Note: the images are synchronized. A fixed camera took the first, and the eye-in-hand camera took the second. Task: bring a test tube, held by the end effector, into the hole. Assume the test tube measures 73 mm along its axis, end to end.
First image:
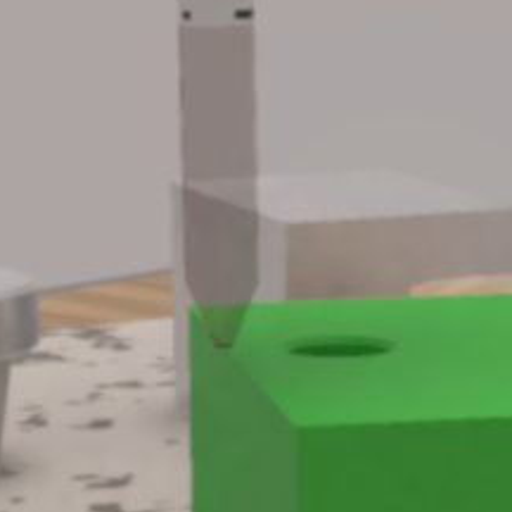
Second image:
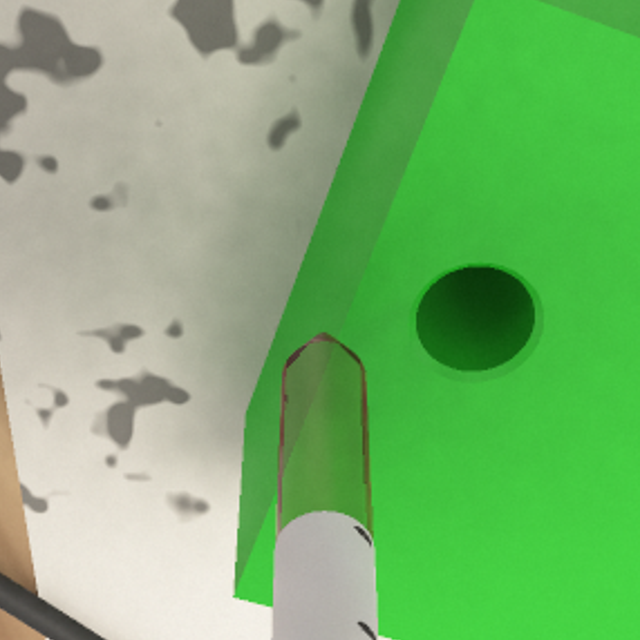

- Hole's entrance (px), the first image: (338, 346)
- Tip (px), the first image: (223, 346)
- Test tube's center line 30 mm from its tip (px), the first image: (217, 77)
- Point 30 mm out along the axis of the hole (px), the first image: (337, 84)
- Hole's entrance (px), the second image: (476, 324)
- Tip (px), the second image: (323, 341)
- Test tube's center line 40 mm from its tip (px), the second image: (324, 581)
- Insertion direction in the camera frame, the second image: [-0.01, -0.65, 0.76]
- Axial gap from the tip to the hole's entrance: 0.0016 m
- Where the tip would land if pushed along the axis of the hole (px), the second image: (323, 333)
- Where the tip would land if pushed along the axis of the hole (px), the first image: (223, 361)
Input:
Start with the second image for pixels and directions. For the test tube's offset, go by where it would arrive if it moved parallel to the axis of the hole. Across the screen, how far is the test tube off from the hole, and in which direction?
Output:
15.5 mm to the left
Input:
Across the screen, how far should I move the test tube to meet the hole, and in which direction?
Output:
15.5 mm to the right
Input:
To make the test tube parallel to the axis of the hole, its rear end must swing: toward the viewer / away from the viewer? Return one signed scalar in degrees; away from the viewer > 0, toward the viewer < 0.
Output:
1
